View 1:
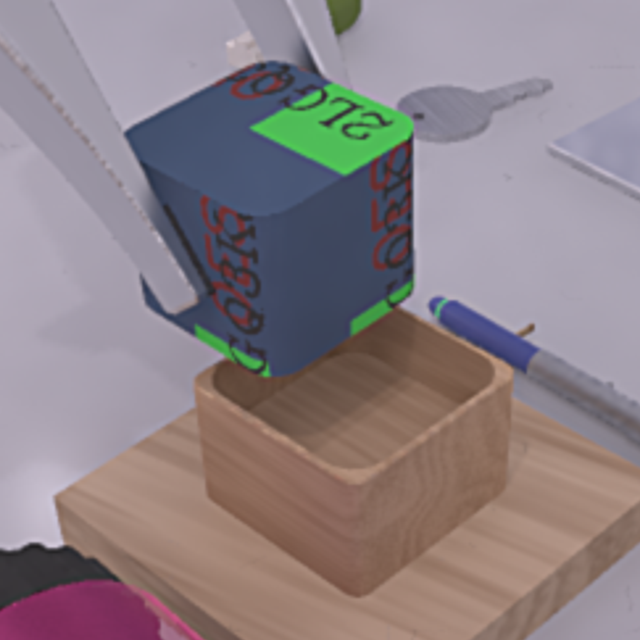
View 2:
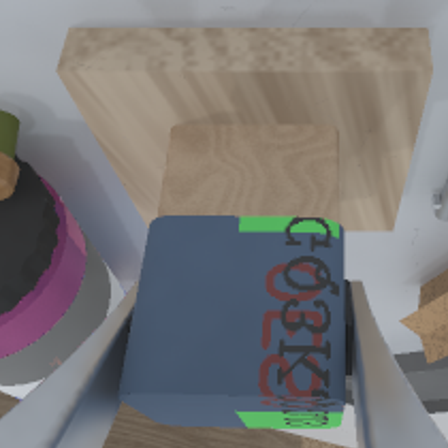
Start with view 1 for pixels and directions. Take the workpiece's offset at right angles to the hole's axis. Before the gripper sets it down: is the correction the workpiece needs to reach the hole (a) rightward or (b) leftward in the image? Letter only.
a

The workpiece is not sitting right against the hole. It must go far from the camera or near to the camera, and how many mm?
Near to the camera, by 17.2 mm.
